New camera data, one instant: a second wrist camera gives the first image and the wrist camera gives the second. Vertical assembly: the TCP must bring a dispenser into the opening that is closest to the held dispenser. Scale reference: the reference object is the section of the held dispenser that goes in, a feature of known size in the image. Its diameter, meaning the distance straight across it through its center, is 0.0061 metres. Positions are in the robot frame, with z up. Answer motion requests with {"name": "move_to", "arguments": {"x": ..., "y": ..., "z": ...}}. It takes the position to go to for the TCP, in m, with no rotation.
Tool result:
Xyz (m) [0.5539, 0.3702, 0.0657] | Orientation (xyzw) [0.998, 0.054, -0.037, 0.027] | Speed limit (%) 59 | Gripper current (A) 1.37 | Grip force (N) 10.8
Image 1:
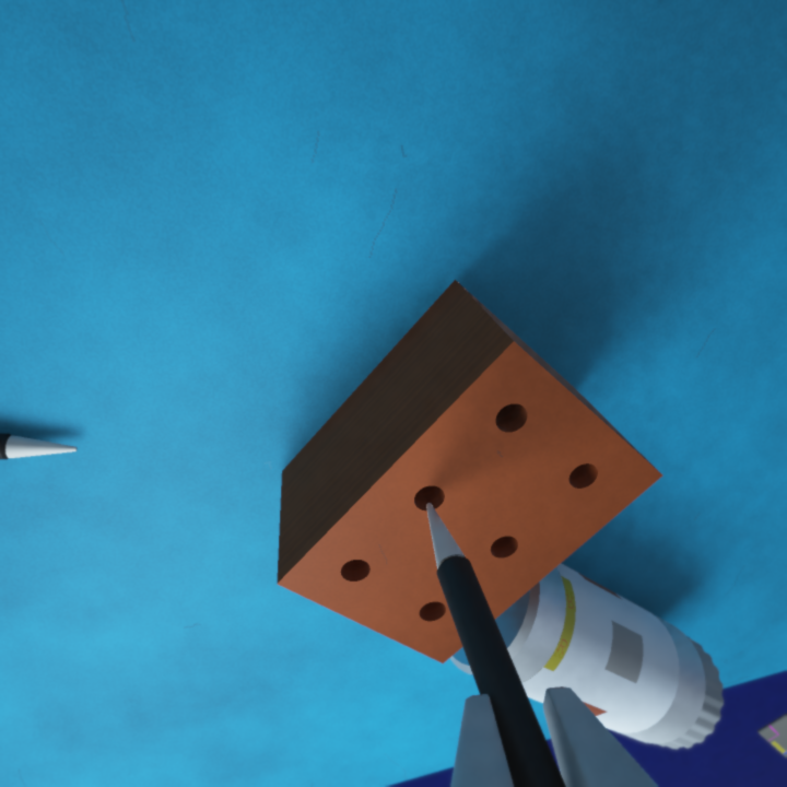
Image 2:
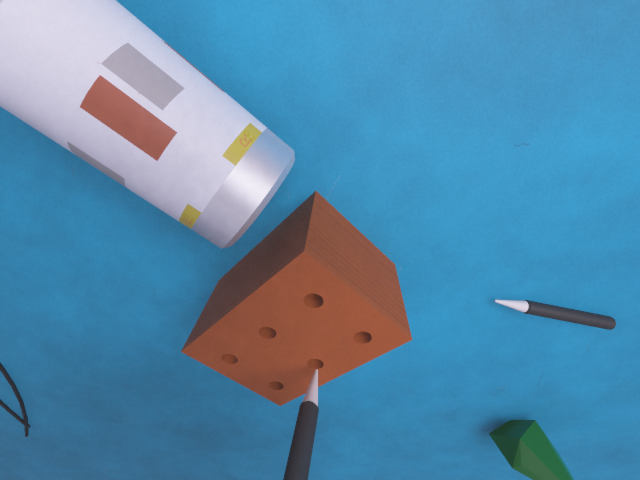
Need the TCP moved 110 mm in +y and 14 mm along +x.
{"name": "move_to", "arguments": {"x": 0.5679, "y": 0.4802, "z": 0.0657}}
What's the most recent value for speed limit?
59%
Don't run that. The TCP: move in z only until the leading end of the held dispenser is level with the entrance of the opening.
{"name": "move_to", "arguments": {"x": 0.5539, "y": 0.3702, "z": 0.0631}}
